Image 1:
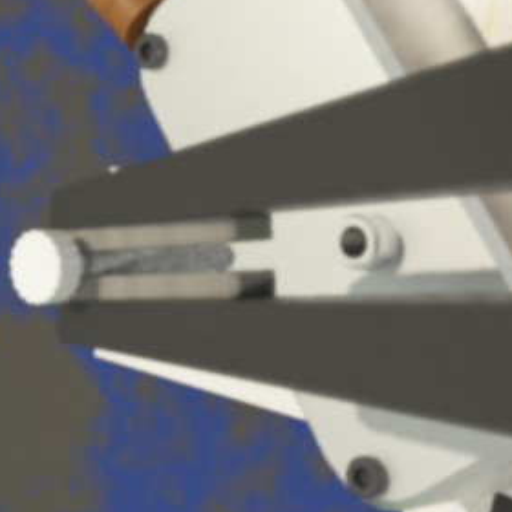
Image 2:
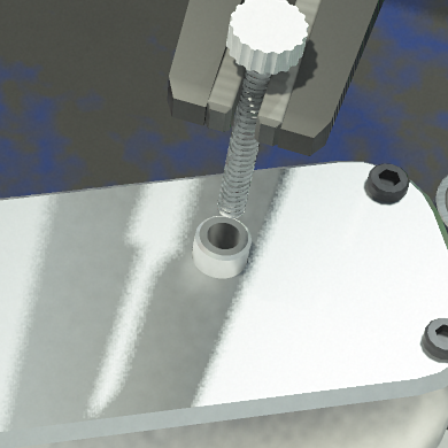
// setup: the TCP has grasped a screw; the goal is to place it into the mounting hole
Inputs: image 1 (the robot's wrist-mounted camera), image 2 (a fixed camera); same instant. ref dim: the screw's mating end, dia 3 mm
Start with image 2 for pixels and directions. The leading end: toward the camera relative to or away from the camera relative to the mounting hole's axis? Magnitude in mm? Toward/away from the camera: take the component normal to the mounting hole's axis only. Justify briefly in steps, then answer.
Image 2: leading end at (230, 208), mounting hole at (223, 235)
Image 1: leading end at (226, 256), mounting hole at (353, 242)
Let g be the gap along the axis, d the offset away from image 2's camera, and s the offset to the right in image 2
s ≈ 0.1 mm
In image 2 it looks 2.9 mm out along the axis: 0.62 g + 0.79 d = 2.9
In image 1 it looks 13.1 mm out along the axis: 0.61 g - 0.79 d - 0.09 s = 13.1
Solving: g = 13.0 mm, d = -6.5 mm
So: 6.5 mm toward

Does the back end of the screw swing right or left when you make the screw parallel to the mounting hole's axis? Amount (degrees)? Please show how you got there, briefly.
Leading end at (230, 208)
20 mm back along its center line: (258, 78)
If it were straight, that would be at (258, 78)
The difference has a component of 0.0 px left
At about 10.61 px/mm, that's 0.0 / 10.61 = 0.0 mm
Its back end leans asin(0.0 / 20) = 0° that way
So: 0°

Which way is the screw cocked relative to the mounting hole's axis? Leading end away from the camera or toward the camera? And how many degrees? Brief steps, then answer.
If it were straight, the screw would be seen about 39° from end-on
It's seen about 39° from end-on
Its back end leans 39 - 39 = 0°
So: 0°
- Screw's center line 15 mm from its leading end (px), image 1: (125, 262)
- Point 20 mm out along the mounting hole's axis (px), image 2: (248, 117)
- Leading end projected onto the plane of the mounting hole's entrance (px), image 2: (215, 282)
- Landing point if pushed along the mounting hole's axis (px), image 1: (305, 252)

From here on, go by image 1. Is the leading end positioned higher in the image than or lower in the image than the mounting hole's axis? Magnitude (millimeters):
0.9 mm lower
